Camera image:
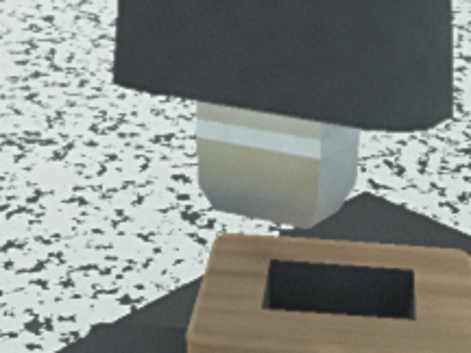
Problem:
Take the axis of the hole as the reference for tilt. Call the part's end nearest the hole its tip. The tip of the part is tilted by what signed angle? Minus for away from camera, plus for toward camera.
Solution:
+5°
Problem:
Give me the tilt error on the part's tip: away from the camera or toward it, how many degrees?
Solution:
Toward the camera, 5°
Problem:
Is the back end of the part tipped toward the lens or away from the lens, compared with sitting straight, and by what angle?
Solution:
Away from the lens, 5°
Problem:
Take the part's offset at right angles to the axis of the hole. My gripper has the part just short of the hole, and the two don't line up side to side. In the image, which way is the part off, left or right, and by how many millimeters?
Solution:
Left, 5 mm
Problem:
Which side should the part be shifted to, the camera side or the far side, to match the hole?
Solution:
The camera side, 5 mm.
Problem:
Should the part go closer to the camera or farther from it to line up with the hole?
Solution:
Closer
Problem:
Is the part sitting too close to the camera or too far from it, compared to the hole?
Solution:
Too far
